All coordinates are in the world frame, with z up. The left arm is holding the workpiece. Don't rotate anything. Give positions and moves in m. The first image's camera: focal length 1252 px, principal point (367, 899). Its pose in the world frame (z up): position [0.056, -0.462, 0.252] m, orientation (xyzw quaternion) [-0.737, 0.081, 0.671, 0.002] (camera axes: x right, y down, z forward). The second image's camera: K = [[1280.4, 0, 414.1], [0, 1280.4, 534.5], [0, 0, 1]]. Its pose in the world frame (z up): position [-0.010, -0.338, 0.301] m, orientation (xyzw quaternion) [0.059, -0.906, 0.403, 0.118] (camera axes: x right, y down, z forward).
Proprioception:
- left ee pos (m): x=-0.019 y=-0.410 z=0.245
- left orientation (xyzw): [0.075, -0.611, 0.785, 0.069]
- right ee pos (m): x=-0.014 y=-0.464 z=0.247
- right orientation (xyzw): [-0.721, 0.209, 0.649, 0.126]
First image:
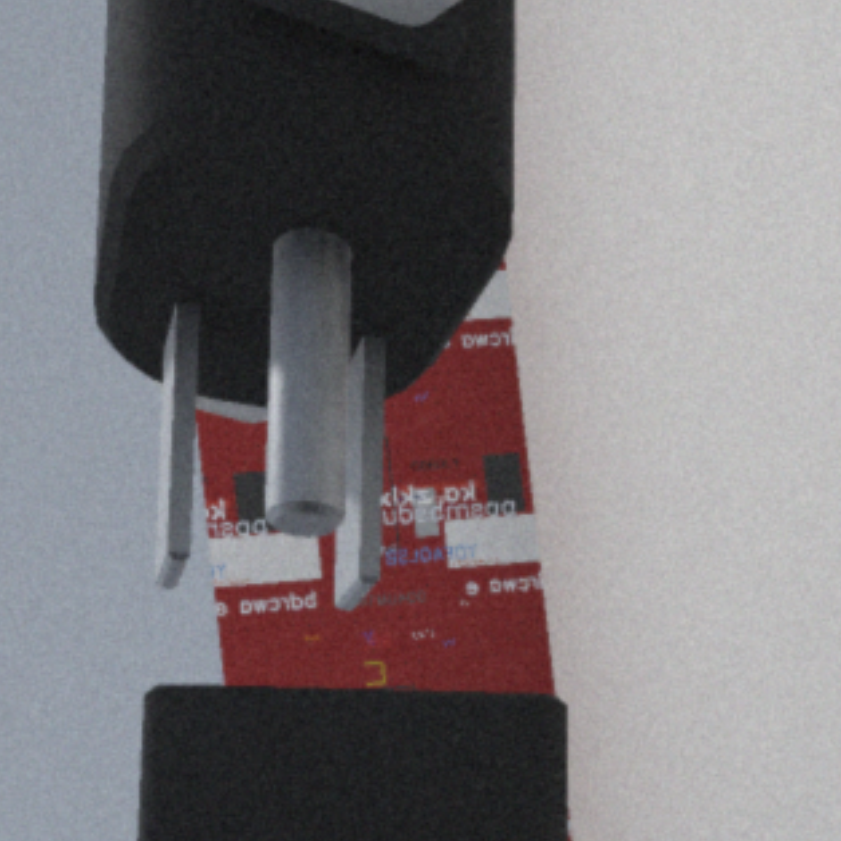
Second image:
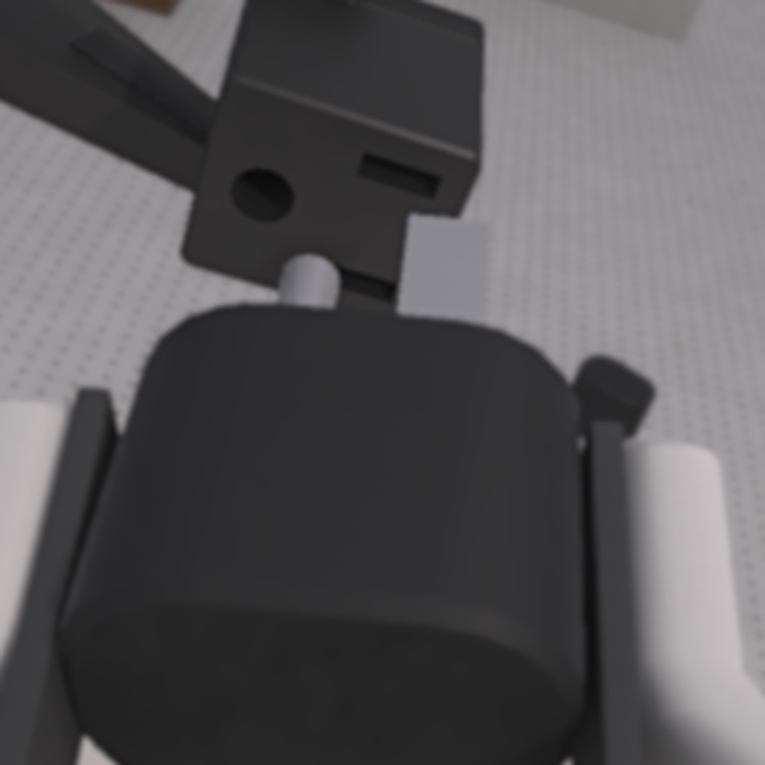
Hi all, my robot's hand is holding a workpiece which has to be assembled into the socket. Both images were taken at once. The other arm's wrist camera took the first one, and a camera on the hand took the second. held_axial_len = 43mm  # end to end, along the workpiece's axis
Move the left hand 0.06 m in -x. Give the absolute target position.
x=-0.079 y=-0.410 z=0.245
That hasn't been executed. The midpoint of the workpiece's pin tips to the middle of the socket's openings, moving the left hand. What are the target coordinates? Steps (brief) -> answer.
Now at x=-0.019 y=-0.410 z=0.245
Move by x=0.005 y=-0.014 z=-0.003
x: -0.019 + 0.005 = -0.014
y: -0.410 - 0.014 = -0.424
z: 0.245 - 0.003 = 0.242
So: x=-0.014 y=-0.424 z=0.242
